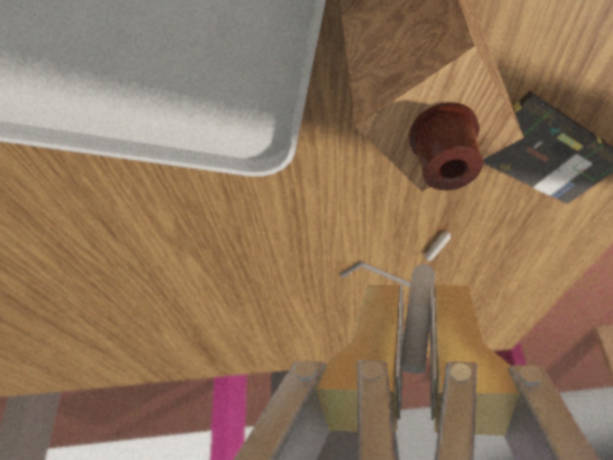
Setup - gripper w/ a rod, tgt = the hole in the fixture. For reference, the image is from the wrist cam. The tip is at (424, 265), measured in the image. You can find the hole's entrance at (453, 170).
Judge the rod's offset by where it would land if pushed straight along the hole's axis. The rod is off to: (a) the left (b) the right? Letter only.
a
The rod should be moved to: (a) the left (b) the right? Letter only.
b
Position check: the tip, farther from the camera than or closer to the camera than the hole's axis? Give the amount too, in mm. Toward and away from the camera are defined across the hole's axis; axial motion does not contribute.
5.7 mm farther
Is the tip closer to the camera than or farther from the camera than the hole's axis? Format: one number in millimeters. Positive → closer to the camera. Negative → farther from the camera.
-5.7
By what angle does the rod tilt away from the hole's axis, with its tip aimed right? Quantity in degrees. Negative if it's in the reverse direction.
15
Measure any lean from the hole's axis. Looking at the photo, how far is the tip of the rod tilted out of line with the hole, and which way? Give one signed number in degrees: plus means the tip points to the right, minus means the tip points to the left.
15°
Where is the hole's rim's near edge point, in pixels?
(451, 161)
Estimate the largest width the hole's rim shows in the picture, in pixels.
28
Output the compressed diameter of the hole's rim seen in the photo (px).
18
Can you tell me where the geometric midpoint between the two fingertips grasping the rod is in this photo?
(416, 309)
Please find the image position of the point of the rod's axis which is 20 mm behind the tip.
(417, 326)
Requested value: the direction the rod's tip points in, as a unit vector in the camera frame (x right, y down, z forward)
[0.13, -0.89, 0.44]
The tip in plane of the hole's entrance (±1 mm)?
no
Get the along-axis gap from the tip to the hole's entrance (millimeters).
27.8
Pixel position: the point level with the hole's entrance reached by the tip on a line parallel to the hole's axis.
(410, 194)
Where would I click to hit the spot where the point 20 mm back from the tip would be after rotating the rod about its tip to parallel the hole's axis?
(435, 326)
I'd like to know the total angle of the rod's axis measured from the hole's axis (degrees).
15
